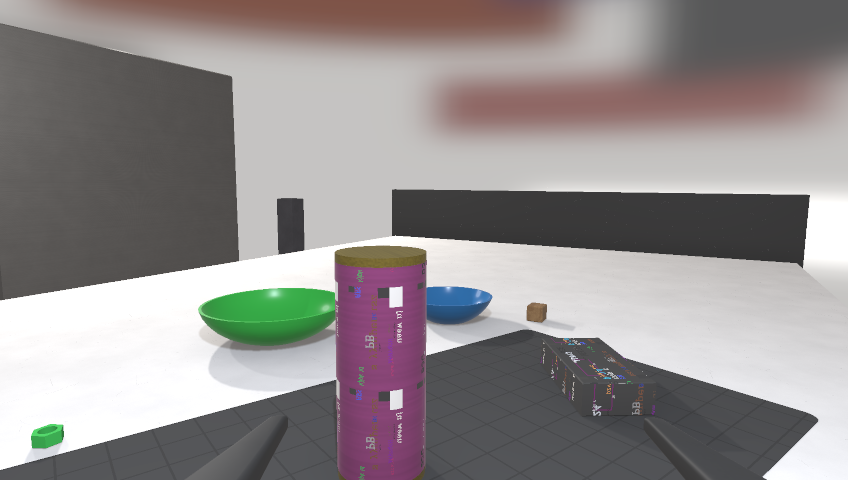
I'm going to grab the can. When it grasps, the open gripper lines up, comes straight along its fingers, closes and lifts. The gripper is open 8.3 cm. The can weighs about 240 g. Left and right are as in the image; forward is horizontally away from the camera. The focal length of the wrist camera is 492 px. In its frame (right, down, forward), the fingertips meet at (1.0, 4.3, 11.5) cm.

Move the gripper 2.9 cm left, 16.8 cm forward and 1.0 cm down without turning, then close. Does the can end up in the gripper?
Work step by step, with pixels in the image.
Open fingertips: (318, 297) and (462, 298)
Their height above the table: 10.8 cm
Way in: clear.
The fingers overlap it by 2.1 cm from their tips.
Width at the pads: 5.1 cm
Once gripped, the pads press on it about 10° from head-on.
Weight: about 240 g
Center of mass: (381, 363)
The pads can hold that.
Answer: Yes.

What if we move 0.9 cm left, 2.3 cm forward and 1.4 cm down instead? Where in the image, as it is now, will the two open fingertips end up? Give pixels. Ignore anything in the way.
(279, 429) and (572, 430)

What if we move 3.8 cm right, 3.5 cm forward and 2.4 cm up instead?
(447, 291) and (725, 293)
